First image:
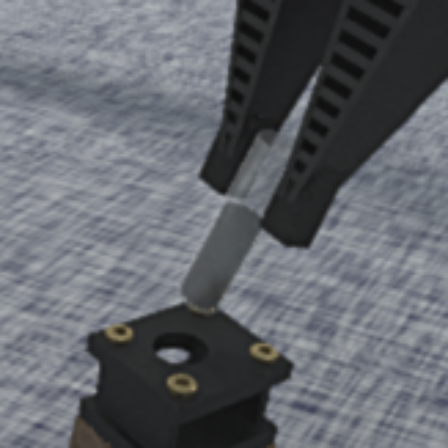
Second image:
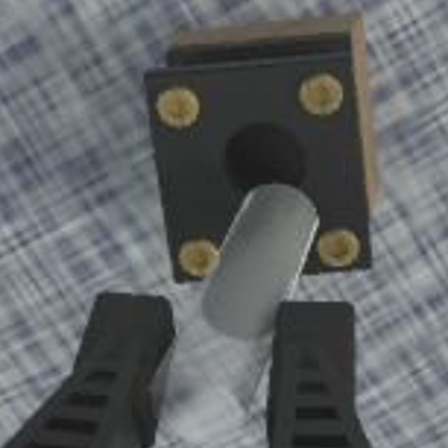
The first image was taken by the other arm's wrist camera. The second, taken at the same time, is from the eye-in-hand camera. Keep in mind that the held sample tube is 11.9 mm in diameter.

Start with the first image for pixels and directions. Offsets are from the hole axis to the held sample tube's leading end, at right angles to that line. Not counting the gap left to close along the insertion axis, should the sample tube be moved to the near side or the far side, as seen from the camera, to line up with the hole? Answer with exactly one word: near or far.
near
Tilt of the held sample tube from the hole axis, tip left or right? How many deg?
16° left
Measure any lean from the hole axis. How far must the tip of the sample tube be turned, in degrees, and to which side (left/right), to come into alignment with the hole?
16 degrees, right
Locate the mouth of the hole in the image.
(181, 348)
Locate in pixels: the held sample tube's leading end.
(196, 300)
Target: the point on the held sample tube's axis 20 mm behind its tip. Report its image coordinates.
(233, 234)
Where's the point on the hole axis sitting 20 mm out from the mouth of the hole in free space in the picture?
(193, 278)
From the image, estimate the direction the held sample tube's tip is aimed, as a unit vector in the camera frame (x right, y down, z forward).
[-0.41, 0.72, 0.56]
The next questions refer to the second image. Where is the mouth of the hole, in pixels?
(264, 162)
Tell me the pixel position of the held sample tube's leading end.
(281, 212)
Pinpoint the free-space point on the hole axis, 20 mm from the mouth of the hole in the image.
(254, 201)
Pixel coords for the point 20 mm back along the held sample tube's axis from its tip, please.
(248, 288)
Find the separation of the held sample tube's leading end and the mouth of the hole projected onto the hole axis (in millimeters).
11
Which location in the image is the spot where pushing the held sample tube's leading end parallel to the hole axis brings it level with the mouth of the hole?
(284, 191)
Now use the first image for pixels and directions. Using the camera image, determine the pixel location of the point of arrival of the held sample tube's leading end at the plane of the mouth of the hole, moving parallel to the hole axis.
(190, 336)
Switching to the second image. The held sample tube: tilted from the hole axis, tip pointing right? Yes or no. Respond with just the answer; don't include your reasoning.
yes
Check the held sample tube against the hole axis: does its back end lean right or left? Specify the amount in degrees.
7° left
